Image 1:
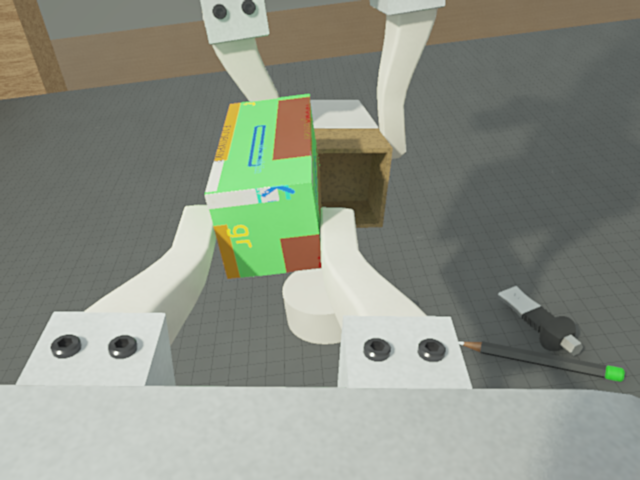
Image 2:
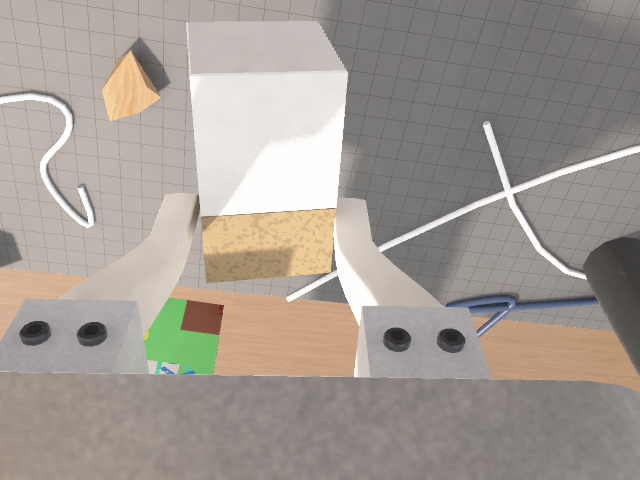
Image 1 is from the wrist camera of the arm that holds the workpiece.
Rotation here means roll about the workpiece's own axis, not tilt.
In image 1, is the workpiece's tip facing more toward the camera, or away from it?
away
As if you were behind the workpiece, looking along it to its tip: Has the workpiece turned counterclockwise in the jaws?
yes
